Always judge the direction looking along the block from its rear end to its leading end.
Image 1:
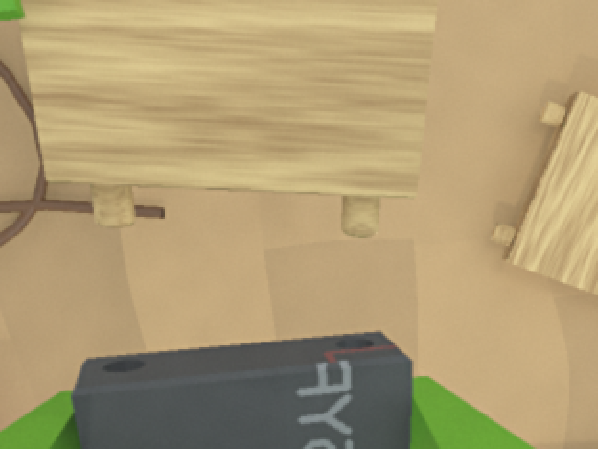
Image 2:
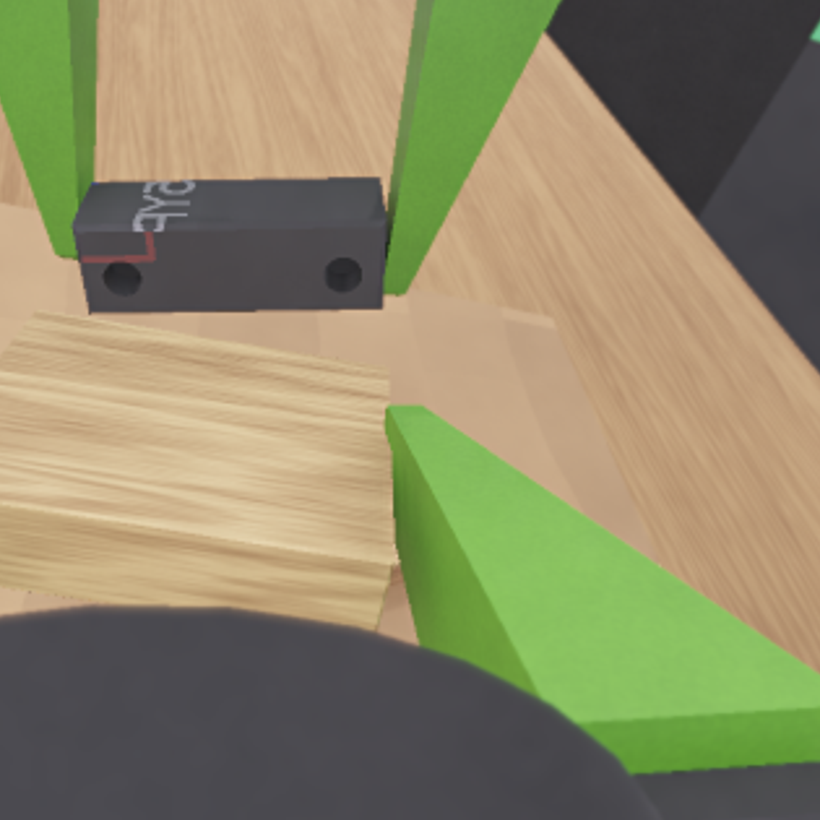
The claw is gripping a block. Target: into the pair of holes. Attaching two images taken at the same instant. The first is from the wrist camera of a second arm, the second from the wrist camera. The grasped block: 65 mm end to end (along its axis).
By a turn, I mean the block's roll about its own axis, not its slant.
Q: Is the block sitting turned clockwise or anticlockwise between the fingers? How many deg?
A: clockwise, 7°
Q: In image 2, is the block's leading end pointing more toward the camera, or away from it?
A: away
